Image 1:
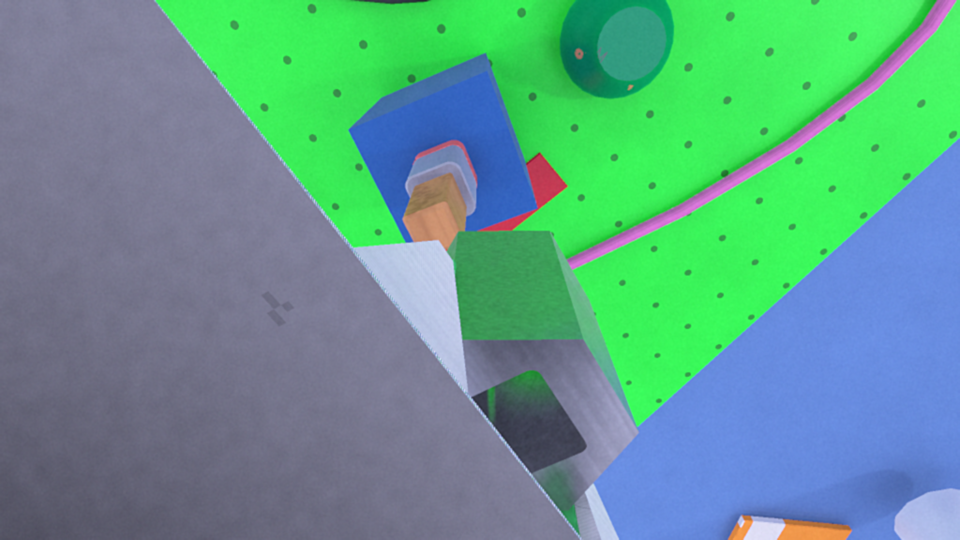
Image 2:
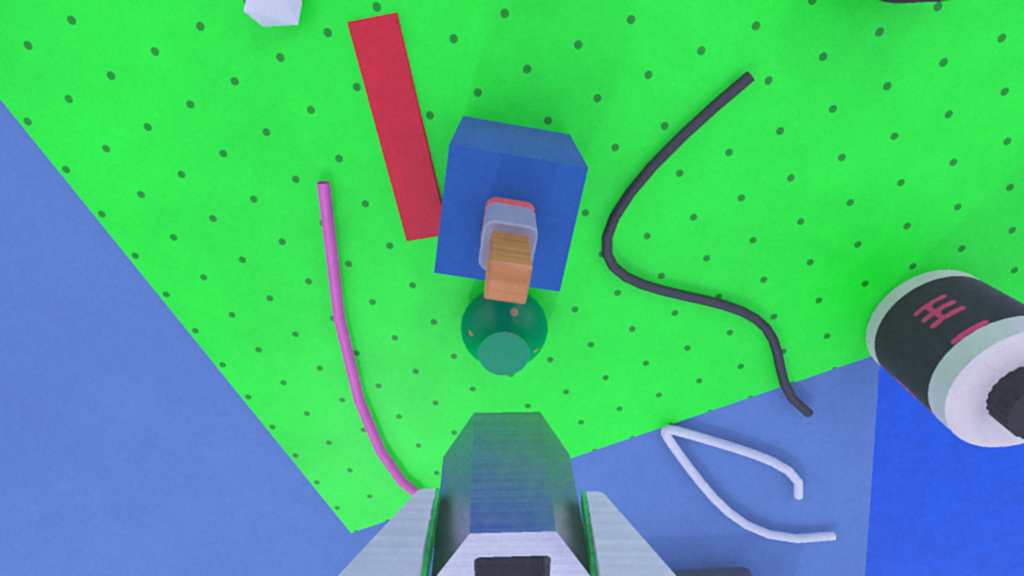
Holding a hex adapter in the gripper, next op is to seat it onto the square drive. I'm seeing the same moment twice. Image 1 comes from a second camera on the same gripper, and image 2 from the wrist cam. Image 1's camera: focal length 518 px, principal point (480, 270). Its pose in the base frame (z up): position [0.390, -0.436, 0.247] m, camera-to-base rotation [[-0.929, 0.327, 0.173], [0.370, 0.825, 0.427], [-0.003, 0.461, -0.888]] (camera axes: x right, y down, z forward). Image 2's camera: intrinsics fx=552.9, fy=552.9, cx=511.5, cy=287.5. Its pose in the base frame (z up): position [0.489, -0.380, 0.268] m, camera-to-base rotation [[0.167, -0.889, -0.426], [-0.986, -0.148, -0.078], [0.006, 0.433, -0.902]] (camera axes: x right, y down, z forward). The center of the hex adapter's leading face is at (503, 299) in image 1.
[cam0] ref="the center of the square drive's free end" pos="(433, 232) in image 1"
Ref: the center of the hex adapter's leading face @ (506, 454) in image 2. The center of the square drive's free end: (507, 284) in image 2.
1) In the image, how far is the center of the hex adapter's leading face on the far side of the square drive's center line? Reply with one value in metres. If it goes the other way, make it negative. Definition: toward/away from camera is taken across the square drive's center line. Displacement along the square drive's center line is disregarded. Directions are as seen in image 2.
+0.019
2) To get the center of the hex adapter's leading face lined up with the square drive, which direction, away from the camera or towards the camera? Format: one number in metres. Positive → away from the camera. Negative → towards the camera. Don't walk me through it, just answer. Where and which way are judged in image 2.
-0.019
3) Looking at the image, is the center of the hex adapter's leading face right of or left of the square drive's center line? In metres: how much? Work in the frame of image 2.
0.000 m
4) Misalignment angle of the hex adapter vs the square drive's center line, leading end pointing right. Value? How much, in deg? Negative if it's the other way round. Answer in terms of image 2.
-2.0
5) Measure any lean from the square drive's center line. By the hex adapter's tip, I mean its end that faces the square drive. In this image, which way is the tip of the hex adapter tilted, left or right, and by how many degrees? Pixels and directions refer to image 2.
Left, 2.0 degrees
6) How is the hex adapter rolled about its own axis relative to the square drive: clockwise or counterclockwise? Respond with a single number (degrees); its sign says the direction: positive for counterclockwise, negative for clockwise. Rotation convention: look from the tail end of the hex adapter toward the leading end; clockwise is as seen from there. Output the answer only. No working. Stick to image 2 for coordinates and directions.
+8.9
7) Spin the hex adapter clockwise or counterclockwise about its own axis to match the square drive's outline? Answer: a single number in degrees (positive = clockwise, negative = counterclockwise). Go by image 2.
+8.9
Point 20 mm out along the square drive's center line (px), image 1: (426, 267)
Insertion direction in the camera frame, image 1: [0.00, -0.46, 0.89]
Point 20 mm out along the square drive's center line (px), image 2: (507, 317)
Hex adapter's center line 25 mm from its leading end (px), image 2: (510, 551)
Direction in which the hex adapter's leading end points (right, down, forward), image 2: [-0.04, -0.44, 0.90]
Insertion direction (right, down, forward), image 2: [-0.01, -0.43, 0.90]
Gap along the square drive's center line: 0.050 m
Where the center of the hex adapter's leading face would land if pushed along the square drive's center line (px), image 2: (507, 339)
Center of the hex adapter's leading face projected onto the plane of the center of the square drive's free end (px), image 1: (495, 197)
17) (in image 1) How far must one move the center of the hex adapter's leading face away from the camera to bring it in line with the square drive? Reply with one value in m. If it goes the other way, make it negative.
+0.011
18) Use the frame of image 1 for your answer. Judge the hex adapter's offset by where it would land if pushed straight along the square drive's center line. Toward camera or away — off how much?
11 mm toward the camera.
